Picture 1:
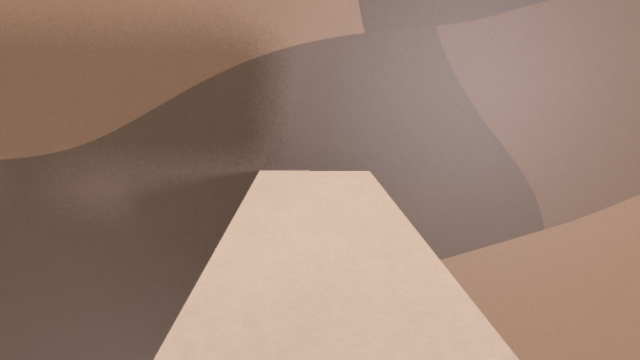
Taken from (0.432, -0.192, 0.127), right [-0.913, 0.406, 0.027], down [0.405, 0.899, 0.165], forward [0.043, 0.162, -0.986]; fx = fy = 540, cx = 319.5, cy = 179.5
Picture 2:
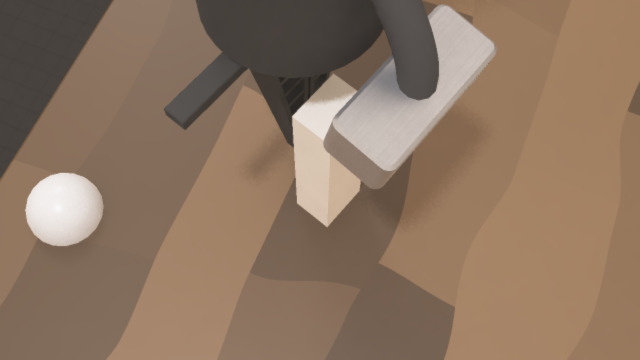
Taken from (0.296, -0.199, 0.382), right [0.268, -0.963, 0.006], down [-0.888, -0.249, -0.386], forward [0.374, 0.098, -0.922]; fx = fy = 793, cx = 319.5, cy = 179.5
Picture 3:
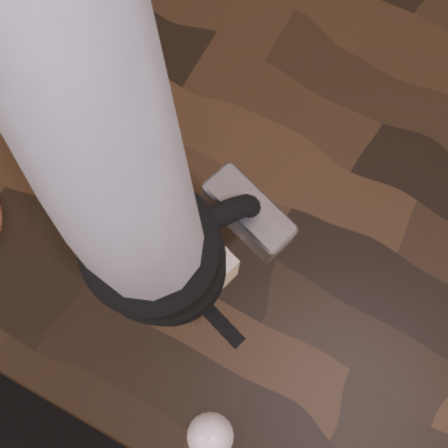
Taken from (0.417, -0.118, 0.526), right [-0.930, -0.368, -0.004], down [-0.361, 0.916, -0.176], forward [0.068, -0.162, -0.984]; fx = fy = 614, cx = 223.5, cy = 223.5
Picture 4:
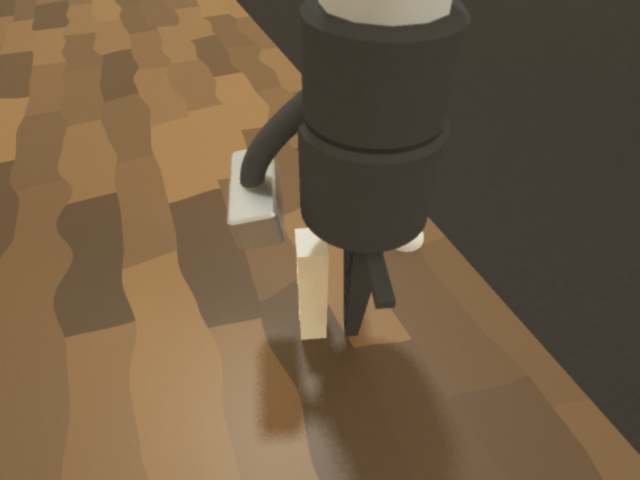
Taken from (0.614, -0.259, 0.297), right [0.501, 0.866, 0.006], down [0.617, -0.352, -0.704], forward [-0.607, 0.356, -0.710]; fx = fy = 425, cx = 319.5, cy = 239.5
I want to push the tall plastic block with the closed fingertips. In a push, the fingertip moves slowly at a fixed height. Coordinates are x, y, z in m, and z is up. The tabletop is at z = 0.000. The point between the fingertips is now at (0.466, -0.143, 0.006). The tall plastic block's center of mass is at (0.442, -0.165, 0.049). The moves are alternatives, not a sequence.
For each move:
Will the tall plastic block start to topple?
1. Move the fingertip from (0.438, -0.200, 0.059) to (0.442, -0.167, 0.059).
Yes
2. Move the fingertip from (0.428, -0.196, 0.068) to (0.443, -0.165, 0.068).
Yes
